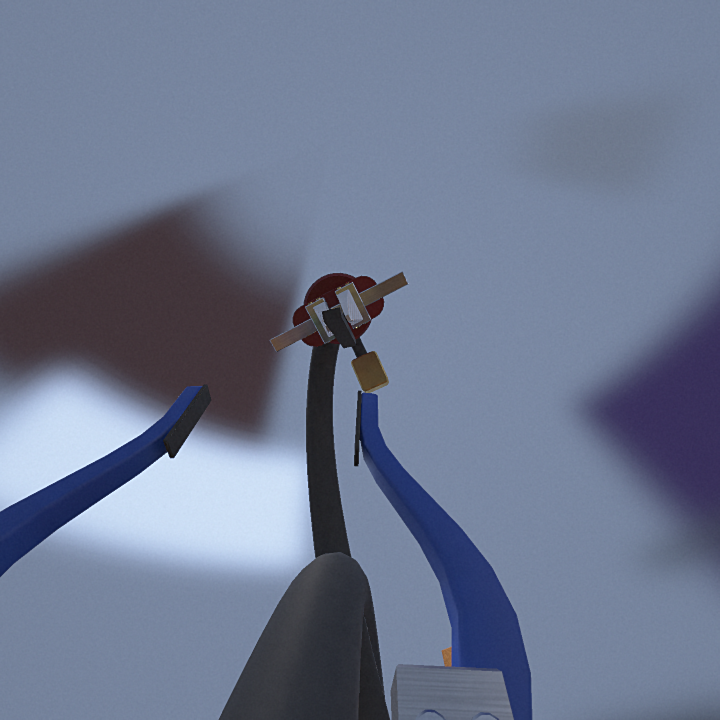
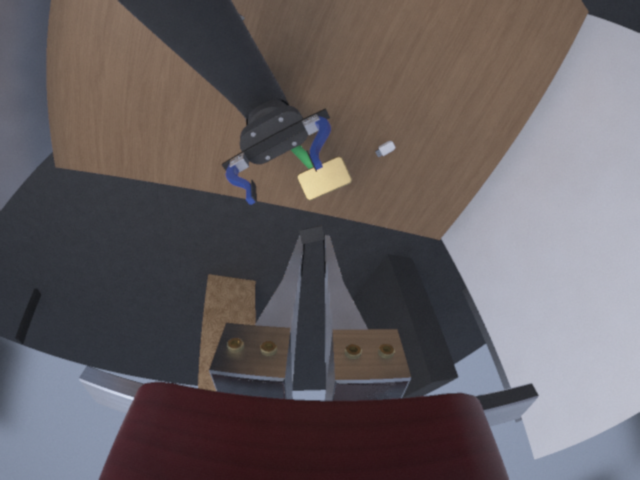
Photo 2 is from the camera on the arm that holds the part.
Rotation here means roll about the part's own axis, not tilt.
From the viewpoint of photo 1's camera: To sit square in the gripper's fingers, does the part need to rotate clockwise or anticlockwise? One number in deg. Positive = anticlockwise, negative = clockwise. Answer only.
14
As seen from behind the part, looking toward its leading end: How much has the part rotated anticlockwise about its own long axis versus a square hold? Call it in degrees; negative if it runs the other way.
14
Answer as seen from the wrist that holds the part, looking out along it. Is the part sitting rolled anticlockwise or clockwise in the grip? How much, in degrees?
anticlockwise, 14°
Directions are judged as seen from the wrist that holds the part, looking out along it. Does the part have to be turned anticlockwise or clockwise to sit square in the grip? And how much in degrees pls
clockwise, 14°
